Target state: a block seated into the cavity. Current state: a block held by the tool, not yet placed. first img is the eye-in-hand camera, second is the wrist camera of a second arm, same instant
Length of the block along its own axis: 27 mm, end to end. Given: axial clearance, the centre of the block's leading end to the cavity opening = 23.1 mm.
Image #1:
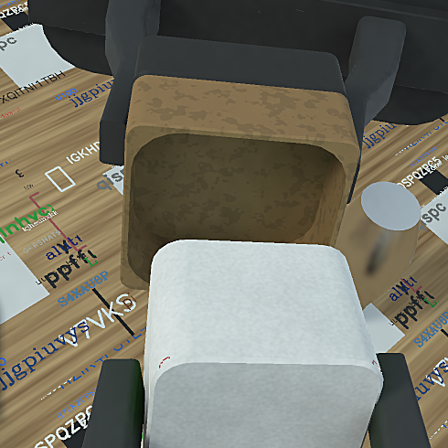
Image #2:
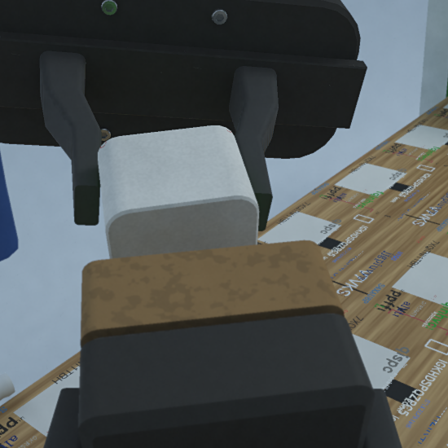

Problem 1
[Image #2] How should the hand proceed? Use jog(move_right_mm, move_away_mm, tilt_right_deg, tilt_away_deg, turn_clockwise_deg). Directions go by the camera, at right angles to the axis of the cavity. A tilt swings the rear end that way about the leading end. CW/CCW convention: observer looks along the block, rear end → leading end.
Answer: jog(1.6, -1.2, 3, 5, 0)

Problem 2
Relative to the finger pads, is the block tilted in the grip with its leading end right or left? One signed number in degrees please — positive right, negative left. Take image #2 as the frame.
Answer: 4.9

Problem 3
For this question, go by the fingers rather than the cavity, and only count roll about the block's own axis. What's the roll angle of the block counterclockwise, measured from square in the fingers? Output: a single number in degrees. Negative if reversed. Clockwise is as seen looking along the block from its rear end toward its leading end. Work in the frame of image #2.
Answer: -8.7
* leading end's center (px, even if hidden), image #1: (242, 313)
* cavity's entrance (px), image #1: (232, 221)
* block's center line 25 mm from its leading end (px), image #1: (257, 429)
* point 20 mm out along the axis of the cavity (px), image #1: (234, 295)
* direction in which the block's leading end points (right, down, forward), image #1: [-0.10, -0.57, 0.82]
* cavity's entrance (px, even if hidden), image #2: (204, 329)
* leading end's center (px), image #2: (185, 258)
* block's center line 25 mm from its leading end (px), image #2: (170, 187)
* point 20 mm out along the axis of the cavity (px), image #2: (193, 262)
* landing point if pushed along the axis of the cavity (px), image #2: (197, 334)
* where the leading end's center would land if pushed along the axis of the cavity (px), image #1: (239, 226)

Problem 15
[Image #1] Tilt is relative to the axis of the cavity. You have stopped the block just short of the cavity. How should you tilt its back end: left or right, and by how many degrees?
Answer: Left, 3.7°

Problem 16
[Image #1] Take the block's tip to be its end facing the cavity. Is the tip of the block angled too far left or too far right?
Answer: Too far left
